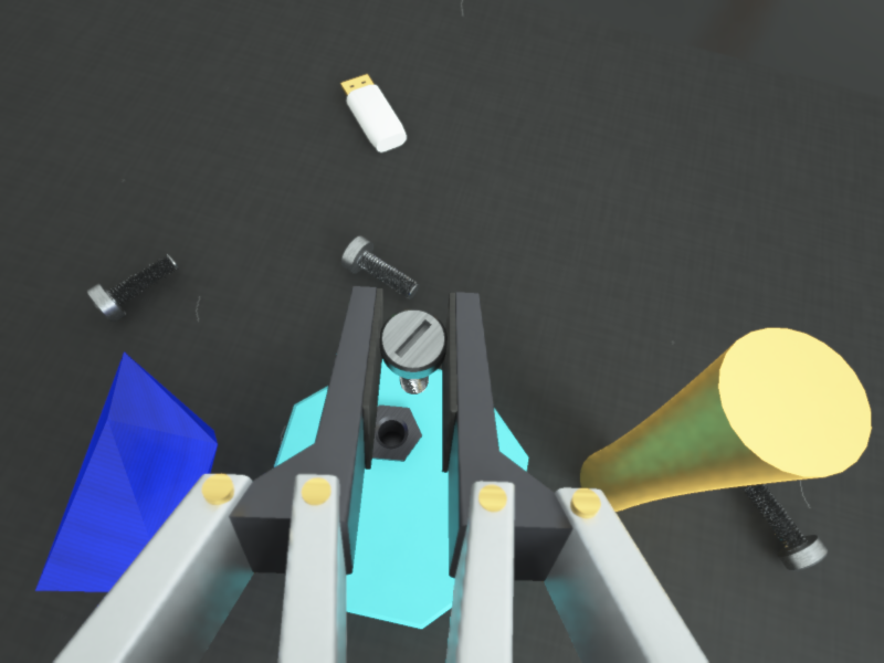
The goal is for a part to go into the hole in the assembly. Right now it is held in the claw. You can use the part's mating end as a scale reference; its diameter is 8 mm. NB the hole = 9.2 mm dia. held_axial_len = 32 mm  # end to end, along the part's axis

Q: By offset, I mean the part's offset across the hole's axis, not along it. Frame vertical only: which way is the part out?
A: Toward the top
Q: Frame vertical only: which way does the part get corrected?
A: Toward the bottom
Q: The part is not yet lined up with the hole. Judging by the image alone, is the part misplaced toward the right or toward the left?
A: Toward the right
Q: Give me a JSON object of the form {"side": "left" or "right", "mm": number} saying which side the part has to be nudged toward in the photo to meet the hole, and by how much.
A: {"side": "left", "mm": 6.7}
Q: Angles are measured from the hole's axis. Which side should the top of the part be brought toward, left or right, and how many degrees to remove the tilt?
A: Right, 2°
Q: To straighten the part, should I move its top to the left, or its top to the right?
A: Top to the right
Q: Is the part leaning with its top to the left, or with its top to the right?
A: Top to the left
